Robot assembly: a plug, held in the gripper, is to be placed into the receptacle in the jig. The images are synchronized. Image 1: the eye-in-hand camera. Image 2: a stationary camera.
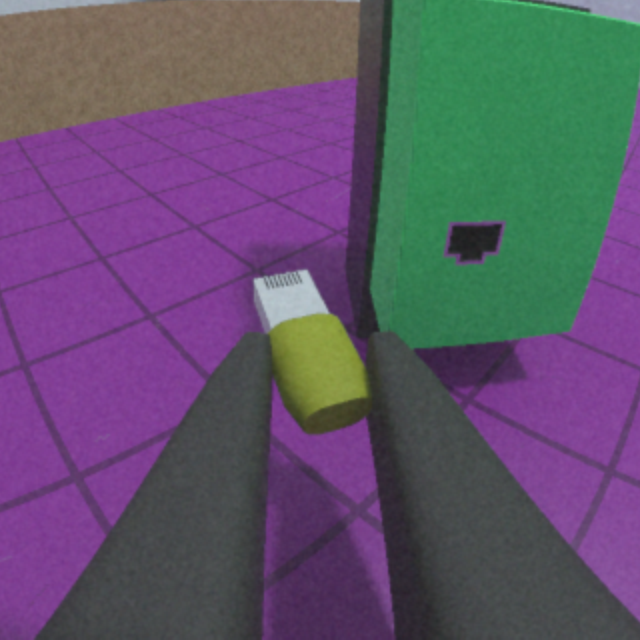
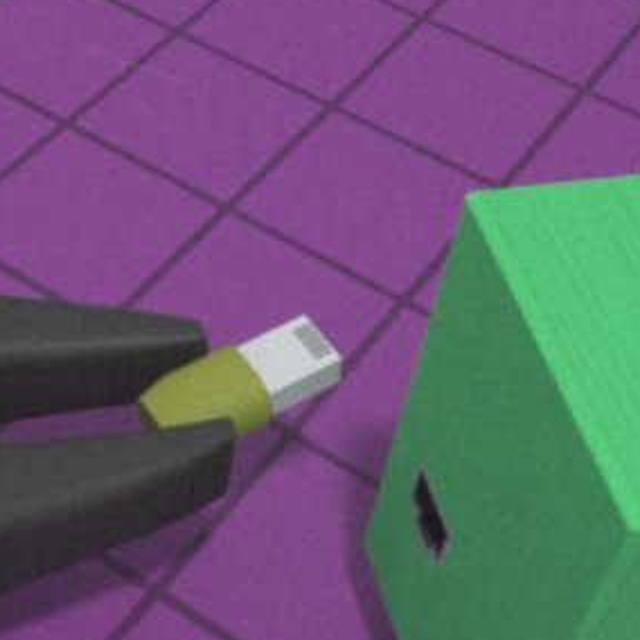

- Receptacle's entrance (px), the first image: [474, 239]
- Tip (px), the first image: [280, 285]
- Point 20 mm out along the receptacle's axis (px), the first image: [509, 290]
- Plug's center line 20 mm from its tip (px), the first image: [310, 354]
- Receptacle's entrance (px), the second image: [429, 515]
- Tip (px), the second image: [322, 347]
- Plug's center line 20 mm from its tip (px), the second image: [225, 395]
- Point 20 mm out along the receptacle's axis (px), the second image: [305, 533]
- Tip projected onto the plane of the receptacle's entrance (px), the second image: [341, 345]
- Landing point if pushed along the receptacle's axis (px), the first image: [280, 276]
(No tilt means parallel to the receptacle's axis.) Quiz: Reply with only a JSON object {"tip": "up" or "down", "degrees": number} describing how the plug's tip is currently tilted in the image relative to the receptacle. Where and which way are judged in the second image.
{"tip": "up", "degrees": 19}
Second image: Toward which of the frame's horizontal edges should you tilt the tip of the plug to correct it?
Toward the bottom edge
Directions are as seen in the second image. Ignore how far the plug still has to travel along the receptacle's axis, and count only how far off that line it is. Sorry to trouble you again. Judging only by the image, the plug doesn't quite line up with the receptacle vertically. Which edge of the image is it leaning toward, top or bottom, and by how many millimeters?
Top, 30 mm
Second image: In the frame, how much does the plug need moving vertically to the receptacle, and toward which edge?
30 mm, toward the bottom edge
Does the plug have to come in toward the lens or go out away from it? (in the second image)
in
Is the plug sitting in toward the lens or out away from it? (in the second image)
out
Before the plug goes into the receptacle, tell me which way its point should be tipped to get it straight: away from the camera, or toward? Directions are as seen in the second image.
Toward
